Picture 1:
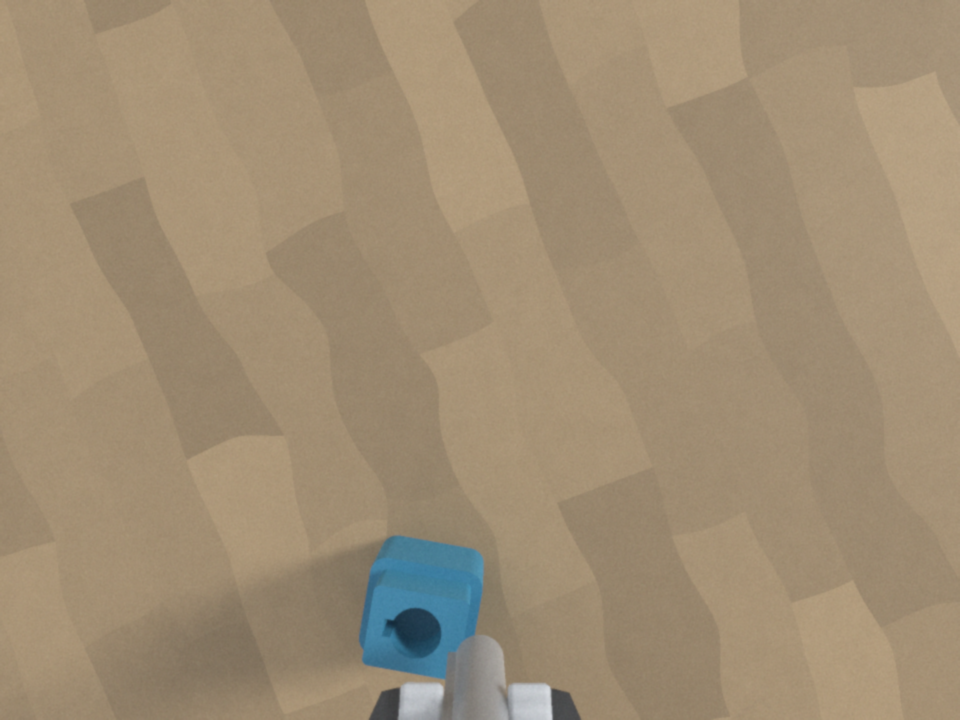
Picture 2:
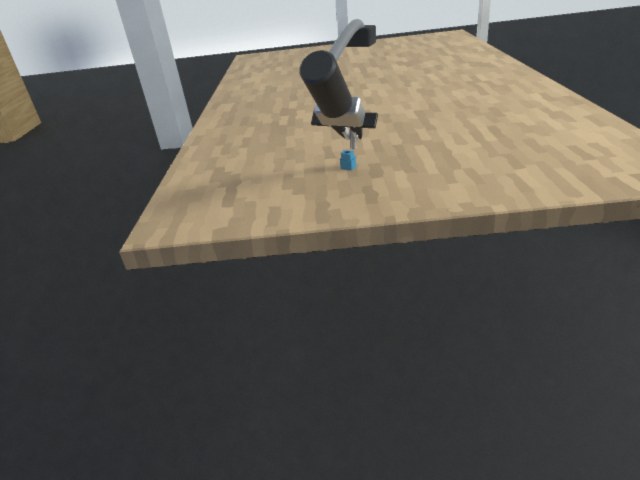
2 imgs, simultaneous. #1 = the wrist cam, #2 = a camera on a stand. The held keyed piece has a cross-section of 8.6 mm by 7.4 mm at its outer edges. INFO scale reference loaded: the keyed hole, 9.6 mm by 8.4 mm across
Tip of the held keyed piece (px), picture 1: (479, 658)
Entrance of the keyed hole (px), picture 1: (415, 633)
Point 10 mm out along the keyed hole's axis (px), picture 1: (409, 657)
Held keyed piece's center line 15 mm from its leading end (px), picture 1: (479, 700)
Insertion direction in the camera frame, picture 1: [0.02, -0.05, 1.00]
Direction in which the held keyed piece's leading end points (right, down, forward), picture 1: [0.00, -0.03, 1.00]
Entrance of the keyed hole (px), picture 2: (347, 152)
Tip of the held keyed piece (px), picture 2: (353, 148)
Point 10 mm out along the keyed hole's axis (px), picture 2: (346, 145)
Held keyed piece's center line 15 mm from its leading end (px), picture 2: (353, 138)
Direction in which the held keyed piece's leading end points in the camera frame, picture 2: [0.08, 0.84, 0.53]
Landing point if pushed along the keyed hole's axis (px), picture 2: (354, 152)
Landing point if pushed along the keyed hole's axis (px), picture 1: (480, 641)
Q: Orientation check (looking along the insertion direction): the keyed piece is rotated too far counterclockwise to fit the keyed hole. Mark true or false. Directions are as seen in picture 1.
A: True
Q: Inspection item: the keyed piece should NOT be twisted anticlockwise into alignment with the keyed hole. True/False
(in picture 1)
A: True
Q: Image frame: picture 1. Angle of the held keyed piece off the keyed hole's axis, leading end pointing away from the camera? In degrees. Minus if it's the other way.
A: 1
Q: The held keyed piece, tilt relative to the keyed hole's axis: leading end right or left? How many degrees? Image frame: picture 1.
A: Left, 1 degree
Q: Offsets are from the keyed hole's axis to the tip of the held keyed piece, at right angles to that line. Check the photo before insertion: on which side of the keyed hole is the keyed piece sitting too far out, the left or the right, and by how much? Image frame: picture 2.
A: The right, 9.5 mm
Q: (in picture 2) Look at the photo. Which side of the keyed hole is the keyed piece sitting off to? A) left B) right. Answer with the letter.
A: B
